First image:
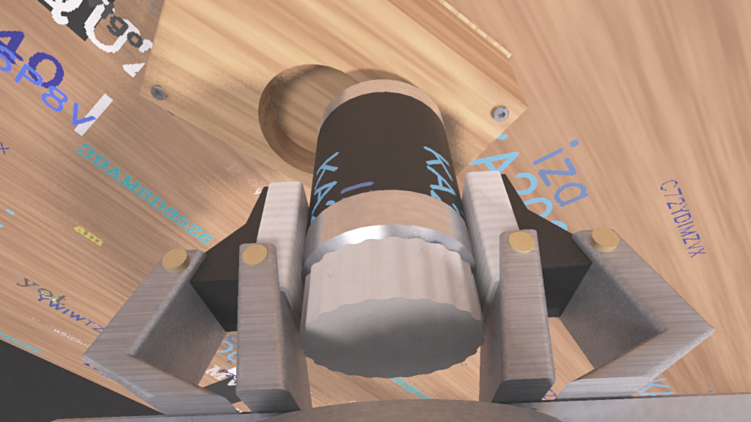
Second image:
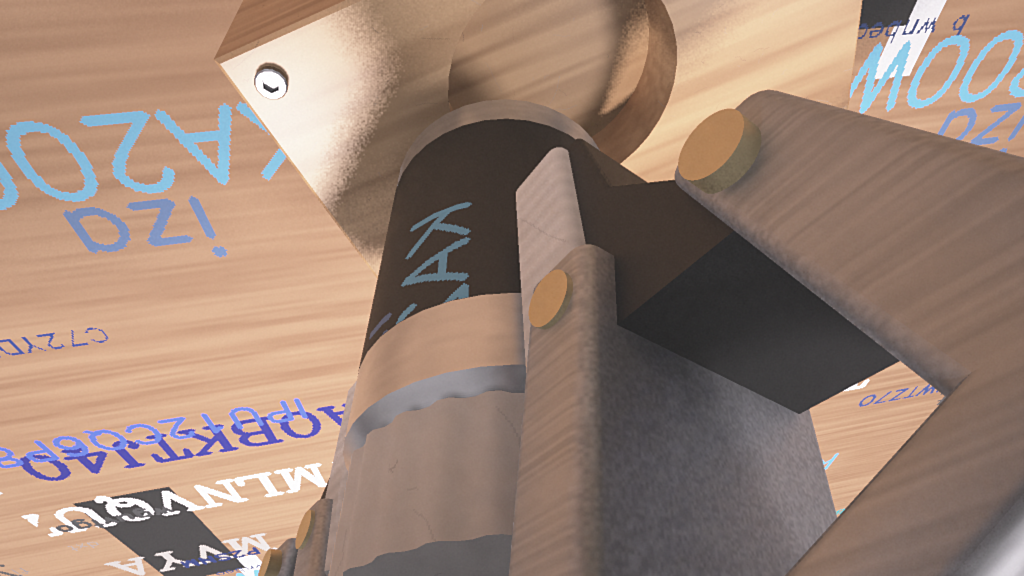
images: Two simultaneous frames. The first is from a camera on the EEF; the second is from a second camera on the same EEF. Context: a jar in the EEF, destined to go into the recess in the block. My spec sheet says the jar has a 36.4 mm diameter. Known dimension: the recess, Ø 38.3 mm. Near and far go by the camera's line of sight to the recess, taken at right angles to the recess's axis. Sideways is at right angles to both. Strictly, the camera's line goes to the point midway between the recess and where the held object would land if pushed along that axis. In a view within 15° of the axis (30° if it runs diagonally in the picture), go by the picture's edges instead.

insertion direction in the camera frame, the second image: [-0.19, -0.68, 0.71]
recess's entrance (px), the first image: [319, 125]
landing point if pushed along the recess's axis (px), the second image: [500, 180]
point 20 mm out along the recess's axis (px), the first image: [304, 162]
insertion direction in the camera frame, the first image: [0.10, -0.65, 0.75]
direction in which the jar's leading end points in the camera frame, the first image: [-0.02, -0.74, 0.67]
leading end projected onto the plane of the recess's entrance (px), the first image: [382, 125]

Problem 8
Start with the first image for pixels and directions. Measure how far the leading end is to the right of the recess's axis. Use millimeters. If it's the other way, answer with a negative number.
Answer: 18

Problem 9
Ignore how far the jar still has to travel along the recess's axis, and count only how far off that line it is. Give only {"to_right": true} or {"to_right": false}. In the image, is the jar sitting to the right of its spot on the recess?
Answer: {"to_right": true}
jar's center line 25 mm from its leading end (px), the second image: [507, 293]
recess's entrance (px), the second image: [564, 89]

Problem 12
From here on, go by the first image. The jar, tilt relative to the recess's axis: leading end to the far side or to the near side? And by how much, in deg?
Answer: 4.6° to the near side

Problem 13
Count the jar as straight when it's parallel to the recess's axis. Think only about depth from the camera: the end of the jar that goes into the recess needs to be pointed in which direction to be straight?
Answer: Away from the camera
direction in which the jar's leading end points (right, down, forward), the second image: [-0.03, -0.71, 0.71]
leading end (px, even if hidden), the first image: [381, 131]
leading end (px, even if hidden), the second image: [503, 191]
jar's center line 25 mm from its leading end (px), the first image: [384, 191]

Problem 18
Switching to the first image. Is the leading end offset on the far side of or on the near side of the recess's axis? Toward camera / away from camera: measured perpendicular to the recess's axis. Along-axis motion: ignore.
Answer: near side

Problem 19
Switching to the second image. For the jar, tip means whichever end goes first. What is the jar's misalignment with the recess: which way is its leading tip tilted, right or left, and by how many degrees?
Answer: Right, 9.1 degrees
